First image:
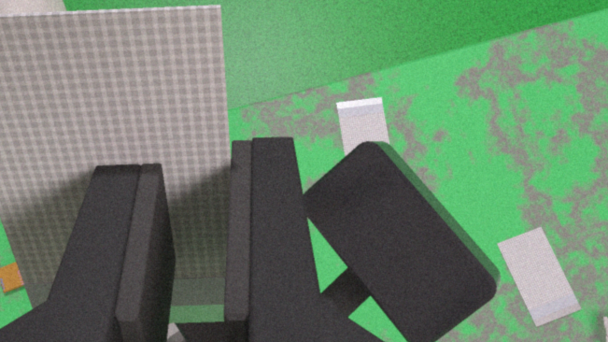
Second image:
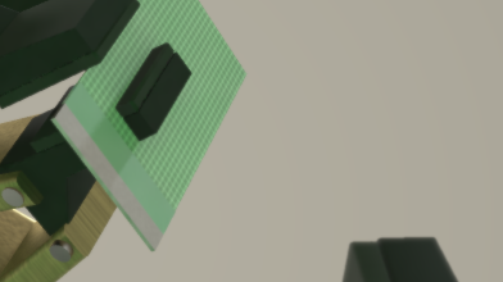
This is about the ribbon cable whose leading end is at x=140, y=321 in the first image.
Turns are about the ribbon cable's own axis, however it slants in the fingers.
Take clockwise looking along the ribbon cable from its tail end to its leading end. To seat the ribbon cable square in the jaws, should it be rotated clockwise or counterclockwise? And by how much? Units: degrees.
2.0 deg clockwise

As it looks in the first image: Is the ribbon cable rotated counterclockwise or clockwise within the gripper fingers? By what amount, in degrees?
2.0 deg counterclockwise

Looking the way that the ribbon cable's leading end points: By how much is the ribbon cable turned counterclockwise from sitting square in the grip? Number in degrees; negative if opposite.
2.0
